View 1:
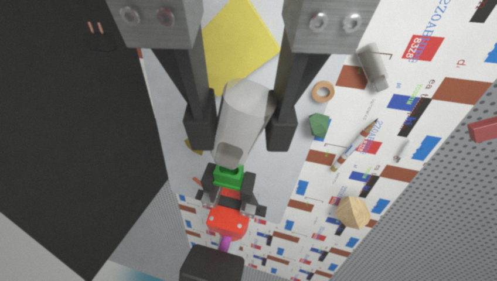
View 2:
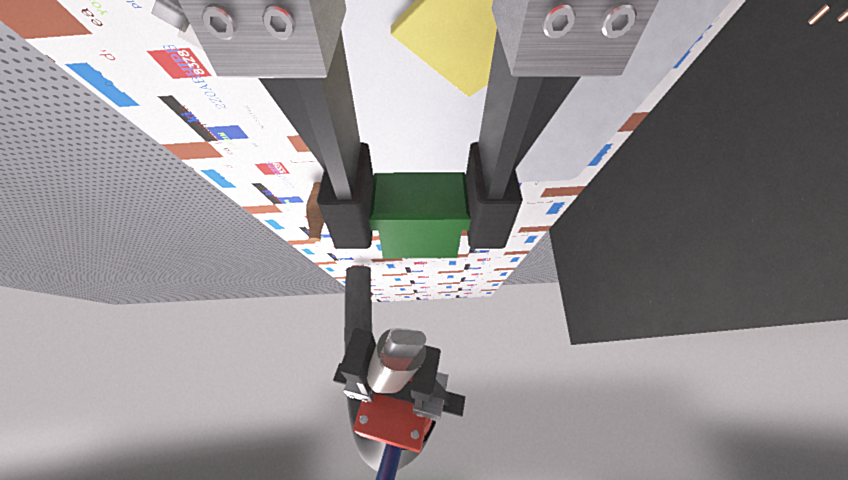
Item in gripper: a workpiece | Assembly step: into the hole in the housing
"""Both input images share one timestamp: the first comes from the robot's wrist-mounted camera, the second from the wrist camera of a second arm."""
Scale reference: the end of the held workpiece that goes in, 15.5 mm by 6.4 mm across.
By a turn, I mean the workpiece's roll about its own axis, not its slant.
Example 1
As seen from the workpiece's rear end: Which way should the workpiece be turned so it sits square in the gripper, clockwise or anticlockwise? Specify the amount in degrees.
Anticlockwise, 15 deg
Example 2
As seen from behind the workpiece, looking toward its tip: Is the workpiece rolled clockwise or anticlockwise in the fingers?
Clockwise
